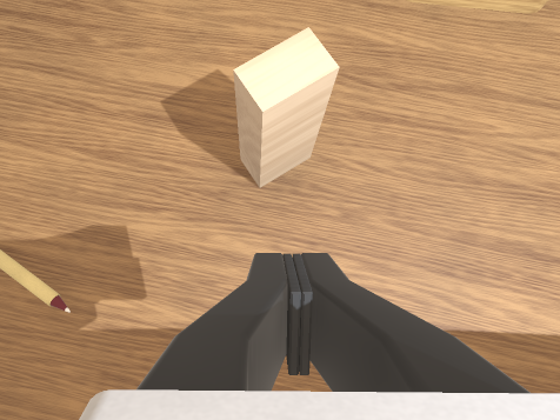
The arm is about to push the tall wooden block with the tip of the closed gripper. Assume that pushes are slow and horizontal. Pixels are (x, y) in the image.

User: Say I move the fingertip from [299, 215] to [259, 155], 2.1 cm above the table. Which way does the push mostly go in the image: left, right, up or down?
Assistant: up

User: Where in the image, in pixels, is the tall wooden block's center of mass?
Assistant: [279, 122]

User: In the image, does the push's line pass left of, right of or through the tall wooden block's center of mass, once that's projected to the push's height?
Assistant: Left of it

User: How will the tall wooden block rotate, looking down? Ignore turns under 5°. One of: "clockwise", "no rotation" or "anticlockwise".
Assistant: clockwise
